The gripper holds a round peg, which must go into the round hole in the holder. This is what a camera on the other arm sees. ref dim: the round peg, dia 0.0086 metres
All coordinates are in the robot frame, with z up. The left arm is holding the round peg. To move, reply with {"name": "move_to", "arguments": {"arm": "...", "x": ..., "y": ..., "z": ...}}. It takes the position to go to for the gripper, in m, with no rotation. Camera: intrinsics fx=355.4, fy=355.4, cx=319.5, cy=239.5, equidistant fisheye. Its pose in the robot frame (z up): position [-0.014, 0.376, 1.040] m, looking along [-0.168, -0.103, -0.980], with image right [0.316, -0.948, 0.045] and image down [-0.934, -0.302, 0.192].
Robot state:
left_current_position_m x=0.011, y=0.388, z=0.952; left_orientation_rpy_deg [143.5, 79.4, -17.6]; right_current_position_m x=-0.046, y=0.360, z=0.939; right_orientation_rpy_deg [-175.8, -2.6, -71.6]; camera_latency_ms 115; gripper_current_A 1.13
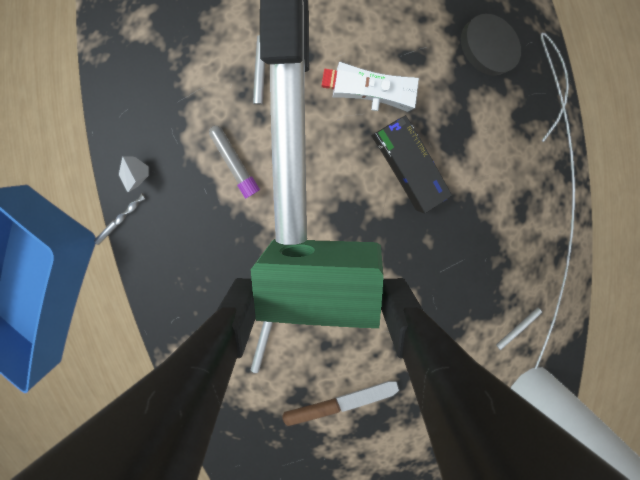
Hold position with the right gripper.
{"name": "move_to", "arguments": {"arm": "right", "x": -0.046, "y": 0.360, "z": 0.939}}

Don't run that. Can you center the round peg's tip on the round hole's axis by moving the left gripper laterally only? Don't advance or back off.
{"name": "move_to", "arguments": {"arm": "left", "x": 0.012, "y": 0.387, "z": 0.949}}
